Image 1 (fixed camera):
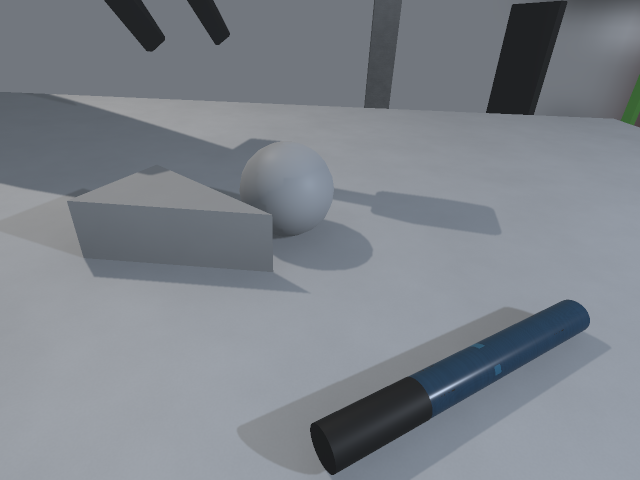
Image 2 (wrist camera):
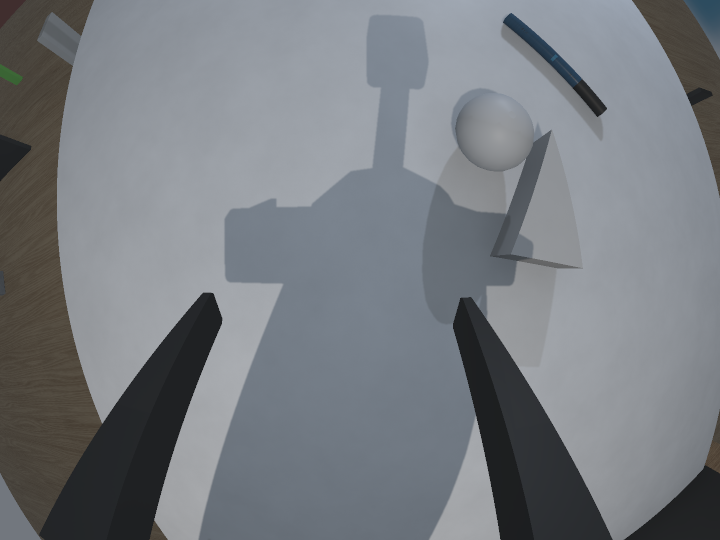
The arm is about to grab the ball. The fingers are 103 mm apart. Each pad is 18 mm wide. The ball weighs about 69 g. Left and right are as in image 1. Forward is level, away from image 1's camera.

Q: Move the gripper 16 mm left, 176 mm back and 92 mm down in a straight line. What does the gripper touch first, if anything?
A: The triangular block
